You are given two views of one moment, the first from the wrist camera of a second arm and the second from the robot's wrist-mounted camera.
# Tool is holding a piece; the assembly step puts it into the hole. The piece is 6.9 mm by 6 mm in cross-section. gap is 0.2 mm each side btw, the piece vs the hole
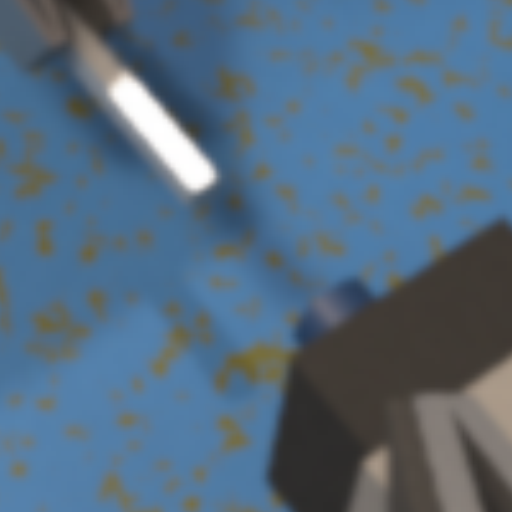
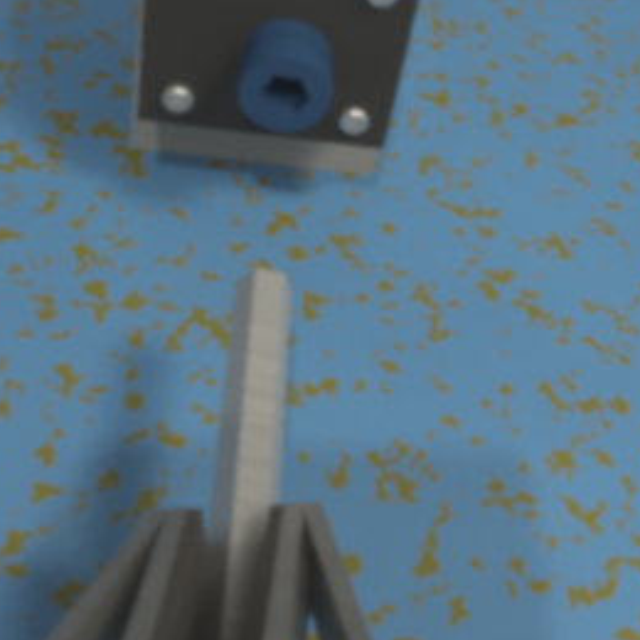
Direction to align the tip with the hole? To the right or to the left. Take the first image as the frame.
right
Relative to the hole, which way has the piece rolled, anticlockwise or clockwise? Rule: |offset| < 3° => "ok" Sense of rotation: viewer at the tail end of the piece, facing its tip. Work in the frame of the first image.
clockwise
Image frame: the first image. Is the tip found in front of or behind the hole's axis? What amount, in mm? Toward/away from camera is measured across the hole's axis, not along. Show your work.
The first image: tip at [207, 194], hole at [327, 310]
The second image: tip at [263, 284], hole at [284, 95]
Let g be the gap along the axis, d the offset away from the first image's camera, and s the offset to the right in the first image
s ≈ -2.4 mm
In the first image it looks 24.1 mm out along the axis: 0.94 g - 0.33 d = 24.1
In the second image it looks 22.6 mm out along the axis: 0.6 g + 0.69 d - 0.4 s = 22.6
Solving: g = 28.1 mm, d = 6.9 mm
=> 6.9 mm behind
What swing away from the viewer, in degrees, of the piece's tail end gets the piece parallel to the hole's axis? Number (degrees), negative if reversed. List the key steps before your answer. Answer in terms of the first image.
Tip at [207, 194]
30 mm back along its center line: [95, 63]
If it were straight, that would be at [93, 60]
The difference has a component of 3.6 px away from the viewer
At about 3.14 px/mm, that's 3.6 / 3.14 = 1.1 mm
Its tail end leans asin(1.1 / 30) = 2° that way, so its tip points toward the viewer
=> -2
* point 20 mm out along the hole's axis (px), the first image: [240, 208]
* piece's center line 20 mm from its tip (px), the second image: [251, 425]
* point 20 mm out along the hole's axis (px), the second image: [279, 195]
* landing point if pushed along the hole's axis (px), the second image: [272, 136]
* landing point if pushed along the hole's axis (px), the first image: [325, 334]
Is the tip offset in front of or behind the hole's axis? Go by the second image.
behind
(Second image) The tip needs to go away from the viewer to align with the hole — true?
no
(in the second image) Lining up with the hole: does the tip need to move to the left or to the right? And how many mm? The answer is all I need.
1.4 mm right
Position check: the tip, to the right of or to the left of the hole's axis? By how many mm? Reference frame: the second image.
1.4 mm left
